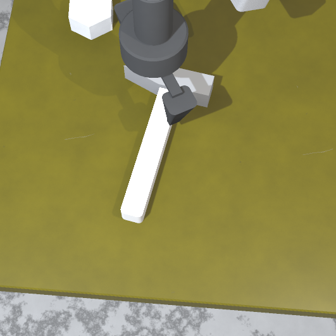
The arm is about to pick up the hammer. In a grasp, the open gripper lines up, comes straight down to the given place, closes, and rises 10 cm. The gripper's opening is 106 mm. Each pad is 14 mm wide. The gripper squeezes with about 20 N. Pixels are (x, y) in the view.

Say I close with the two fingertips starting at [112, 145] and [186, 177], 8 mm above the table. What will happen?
It swings in the fingers, since they grip too far from its center of mass.
